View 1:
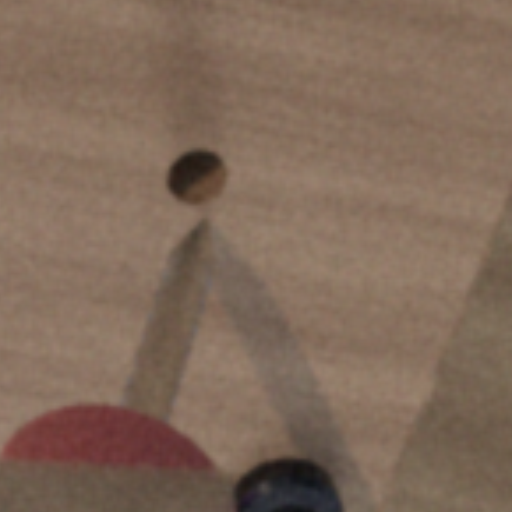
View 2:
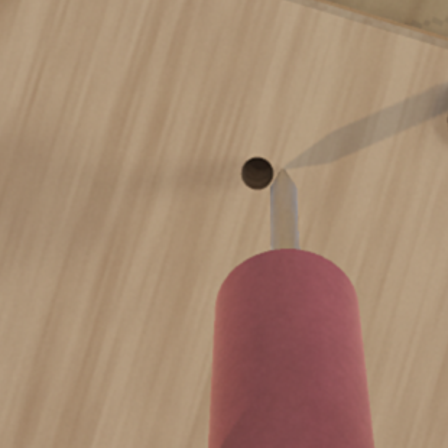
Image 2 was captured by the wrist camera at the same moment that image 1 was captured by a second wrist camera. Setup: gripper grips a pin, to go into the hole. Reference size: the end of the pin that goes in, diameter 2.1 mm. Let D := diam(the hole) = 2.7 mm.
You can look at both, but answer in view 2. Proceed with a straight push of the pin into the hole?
No. Swing the pin's tail end 22° up in the image, pivoting on its tip. Move the pin 2 mm left. Then push it straight in.
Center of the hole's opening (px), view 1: (197, 177)
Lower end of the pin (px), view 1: (205, 220)
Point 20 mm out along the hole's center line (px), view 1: (292, 463)
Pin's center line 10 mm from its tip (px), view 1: (160, 360)
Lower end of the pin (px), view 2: (282, 169)
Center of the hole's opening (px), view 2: (257, 173)
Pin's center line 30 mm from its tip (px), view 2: (290, 412)
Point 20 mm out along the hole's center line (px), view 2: (248, 214)
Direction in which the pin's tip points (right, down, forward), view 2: [0.00, -0.32, 0.95]
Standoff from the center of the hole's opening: 0 mm
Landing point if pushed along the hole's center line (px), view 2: (282, 169)
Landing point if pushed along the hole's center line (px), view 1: (204, 218)
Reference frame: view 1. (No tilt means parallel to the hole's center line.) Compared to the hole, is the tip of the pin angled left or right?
Right.
